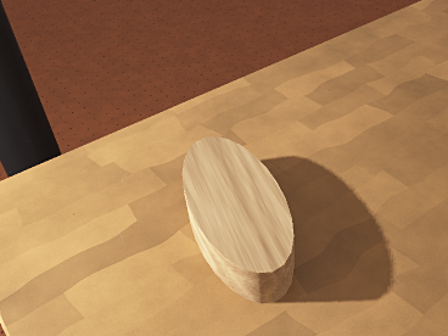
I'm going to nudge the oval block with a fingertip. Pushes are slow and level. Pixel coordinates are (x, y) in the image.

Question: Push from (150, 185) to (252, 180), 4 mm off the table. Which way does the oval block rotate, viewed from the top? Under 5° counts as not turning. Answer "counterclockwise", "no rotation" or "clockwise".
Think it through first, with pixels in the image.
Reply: In the image, it goes mostly right.
The center of mass is at (235, 211). Projected to the push's height, it's at (237, 221).
The push's line passes above the center of mass.
Pushing right, above the center of mass, turns it clockwise.
Answer: clockwise
